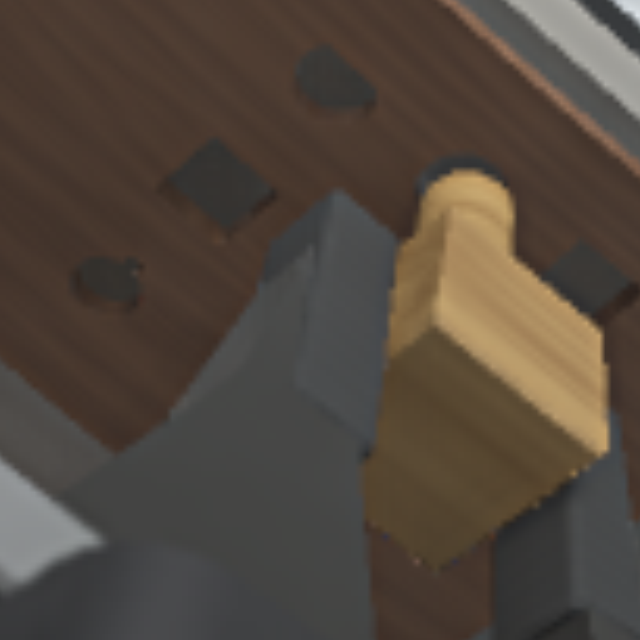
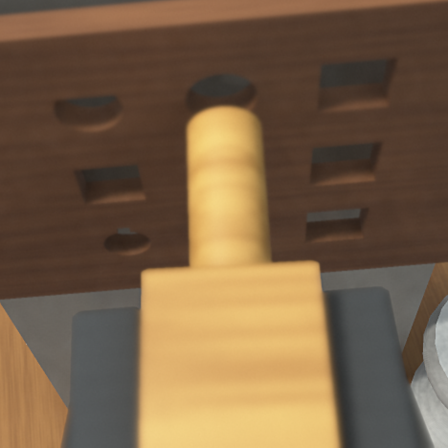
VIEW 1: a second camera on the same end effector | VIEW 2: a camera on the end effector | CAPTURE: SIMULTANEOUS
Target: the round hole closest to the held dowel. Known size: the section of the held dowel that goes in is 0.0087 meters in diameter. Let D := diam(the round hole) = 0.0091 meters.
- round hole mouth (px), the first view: (461, 194)
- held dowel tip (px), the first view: (466, 213)
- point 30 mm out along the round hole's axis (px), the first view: (456, 353)
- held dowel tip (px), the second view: (224, 129)
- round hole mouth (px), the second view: (221, 98)
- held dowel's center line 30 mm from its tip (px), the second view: (235, 372)
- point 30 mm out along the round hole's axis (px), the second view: (243, 321)
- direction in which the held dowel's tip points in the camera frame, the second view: [-0.02, -0.85, 0.53]
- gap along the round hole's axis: 5.5 mm
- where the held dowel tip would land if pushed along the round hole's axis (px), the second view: (220, 93)
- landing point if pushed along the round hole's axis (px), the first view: (466, 188)

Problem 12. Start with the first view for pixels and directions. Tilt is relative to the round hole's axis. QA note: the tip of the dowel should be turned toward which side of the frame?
Left

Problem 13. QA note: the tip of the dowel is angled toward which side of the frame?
Right

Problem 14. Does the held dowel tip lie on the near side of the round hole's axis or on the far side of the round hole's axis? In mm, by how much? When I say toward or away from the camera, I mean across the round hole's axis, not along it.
near side, 0.7 mm

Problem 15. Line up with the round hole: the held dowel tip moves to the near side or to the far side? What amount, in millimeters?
far side, 0.7 mm

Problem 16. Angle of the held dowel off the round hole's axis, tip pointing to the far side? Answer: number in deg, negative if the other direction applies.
1

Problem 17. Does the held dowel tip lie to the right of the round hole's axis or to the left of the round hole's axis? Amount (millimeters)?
right, 0.5 mm

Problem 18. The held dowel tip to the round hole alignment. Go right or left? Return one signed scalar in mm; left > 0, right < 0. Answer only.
0.5

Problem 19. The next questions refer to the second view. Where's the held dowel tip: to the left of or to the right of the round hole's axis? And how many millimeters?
left, 0.1 mm

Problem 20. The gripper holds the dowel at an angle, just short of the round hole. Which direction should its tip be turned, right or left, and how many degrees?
Left, 2 degrees

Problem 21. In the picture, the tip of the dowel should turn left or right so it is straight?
left
